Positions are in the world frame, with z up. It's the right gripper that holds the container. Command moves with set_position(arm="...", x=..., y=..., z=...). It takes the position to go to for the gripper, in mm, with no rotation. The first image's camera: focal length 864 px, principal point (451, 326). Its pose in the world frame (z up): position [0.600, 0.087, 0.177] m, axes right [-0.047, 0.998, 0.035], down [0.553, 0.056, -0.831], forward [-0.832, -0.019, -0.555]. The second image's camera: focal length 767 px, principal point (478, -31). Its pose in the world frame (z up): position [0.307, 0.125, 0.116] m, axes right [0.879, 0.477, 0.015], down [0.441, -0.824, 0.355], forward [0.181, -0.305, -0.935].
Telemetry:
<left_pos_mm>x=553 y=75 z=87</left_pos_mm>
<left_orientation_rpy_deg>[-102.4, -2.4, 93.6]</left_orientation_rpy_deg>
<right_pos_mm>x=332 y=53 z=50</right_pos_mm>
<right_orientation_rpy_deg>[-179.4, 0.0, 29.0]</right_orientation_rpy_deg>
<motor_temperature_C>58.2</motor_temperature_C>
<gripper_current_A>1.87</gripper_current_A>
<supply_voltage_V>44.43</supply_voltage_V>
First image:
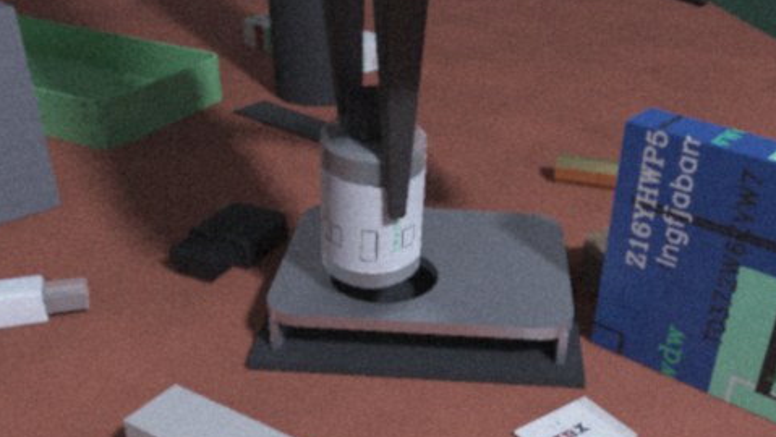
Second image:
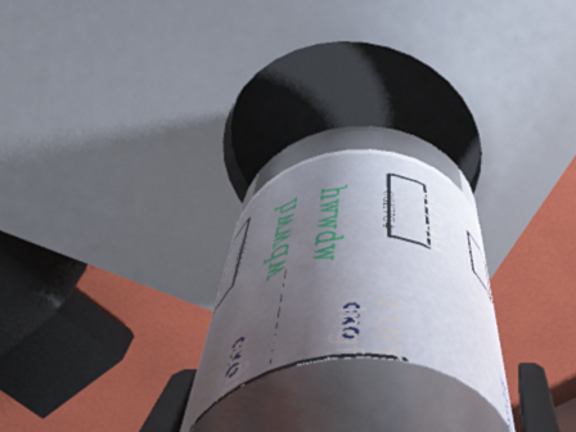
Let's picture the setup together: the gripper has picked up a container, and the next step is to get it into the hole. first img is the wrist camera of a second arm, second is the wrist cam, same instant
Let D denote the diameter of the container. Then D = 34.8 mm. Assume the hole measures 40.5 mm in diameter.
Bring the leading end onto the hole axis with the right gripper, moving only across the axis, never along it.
set_position(arm="right", x=328, y=57, z=50)

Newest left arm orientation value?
[-102.4, -2.4, 93.6]
